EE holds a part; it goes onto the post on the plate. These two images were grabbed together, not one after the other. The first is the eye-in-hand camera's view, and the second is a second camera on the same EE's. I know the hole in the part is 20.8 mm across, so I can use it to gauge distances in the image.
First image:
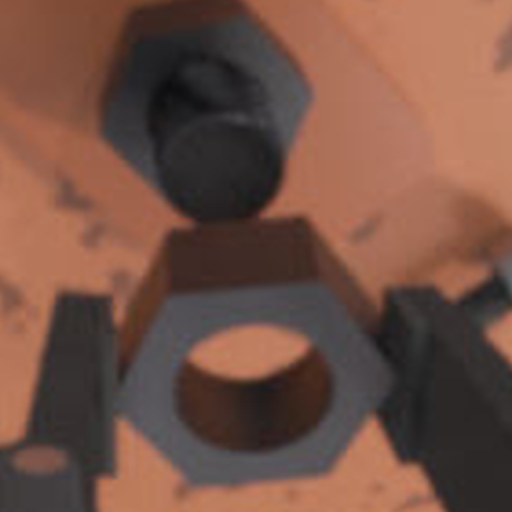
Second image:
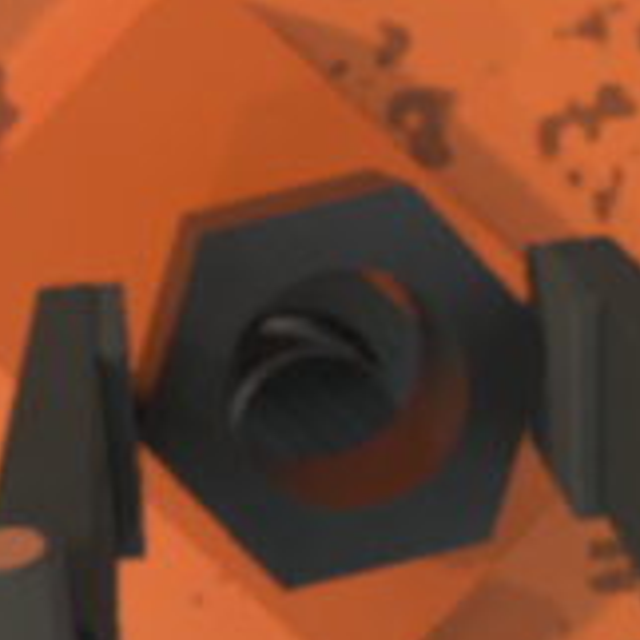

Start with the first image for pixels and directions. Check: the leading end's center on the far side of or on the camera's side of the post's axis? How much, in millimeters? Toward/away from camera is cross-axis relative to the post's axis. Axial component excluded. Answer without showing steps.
13.1 mm to the far side
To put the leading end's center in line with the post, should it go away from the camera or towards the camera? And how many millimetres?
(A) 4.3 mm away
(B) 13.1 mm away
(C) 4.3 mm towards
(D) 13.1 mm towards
D
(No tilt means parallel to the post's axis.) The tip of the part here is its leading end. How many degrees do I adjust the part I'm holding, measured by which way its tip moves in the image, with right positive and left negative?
-3.5°
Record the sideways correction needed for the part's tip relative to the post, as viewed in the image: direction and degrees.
Left, 3.5°
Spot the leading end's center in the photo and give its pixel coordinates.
(246, 318)
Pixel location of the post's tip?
(223, 175)
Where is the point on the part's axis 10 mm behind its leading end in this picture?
(250, 361)
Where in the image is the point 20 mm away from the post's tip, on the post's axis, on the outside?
(240, 243)
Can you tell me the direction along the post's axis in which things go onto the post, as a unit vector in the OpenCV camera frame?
[-0.02, -0.50, 0.86]
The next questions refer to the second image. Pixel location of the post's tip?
(319, 436)
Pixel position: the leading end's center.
(312, 352)
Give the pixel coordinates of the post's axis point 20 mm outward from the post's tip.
(343, 487)
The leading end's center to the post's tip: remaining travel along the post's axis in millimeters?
18.8 mm
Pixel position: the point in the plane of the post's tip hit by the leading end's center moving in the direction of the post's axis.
(292, 318)
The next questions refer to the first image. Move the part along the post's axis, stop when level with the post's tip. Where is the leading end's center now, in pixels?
(230, 250)
